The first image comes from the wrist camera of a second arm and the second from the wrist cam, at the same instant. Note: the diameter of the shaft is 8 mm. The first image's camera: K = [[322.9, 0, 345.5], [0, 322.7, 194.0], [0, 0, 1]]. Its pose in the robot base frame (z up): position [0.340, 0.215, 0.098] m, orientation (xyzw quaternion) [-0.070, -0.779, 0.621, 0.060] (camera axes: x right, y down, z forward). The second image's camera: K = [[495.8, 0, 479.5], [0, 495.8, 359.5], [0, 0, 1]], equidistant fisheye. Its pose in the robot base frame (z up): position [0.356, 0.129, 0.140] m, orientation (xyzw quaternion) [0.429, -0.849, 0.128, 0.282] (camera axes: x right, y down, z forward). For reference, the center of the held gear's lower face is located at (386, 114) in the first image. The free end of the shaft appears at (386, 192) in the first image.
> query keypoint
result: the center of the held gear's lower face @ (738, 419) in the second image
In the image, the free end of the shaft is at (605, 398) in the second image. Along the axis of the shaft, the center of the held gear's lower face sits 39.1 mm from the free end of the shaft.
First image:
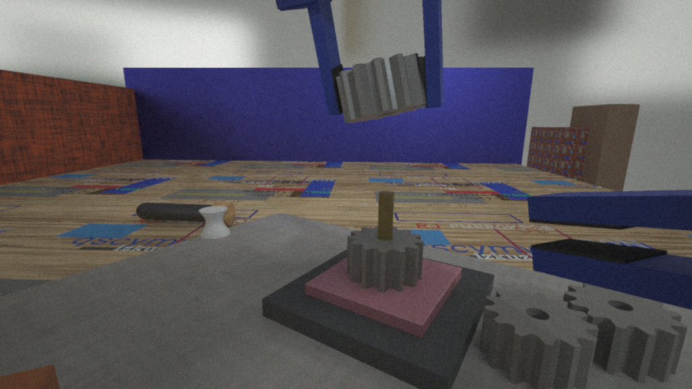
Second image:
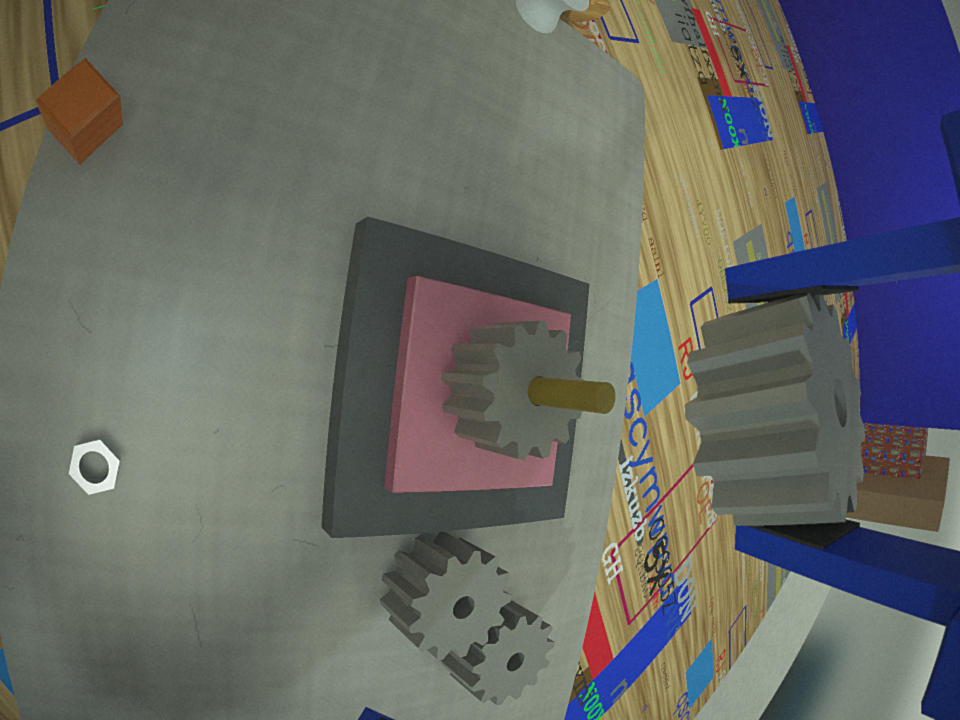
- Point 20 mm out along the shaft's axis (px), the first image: (387, 153)
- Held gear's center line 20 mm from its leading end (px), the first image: (379, 70)
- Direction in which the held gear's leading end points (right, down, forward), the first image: [0.20, 0.97, 0.13]
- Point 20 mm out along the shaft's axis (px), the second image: (673, 404)
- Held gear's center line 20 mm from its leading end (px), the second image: (835, 403)
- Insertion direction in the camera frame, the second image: [-0.59, -0.02, 0.81]
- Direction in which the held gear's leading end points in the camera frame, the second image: [-0.56, 0.20, 0.80]
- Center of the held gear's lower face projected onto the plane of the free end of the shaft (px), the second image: (589, 403)
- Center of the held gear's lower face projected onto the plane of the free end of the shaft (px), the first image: (384, 194)
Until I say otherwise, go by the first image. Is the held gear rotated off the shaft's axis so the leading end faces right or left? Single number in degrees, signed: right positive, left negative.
+12
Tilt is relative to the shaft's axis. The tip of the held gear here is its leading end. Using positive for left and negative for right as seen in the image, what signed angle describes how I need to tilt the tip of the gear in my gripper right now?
12°
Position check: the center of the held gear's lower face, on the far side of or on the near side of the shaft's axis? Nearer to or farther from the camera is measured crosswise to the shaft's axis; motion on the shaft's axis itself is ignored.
Near side
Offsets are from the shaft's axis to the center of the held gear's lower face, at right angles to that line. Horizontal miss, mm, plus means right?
-1.2 mm
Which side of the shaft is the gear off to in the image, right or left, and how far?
Left, 1.2 mm
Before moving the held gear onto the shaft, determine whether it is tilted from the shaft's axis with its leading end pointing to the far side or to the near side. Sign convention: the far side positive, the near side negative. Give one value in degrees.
-3
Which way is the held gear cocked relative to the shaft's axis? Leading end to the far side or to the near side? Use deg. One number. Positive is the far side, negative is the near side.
-3
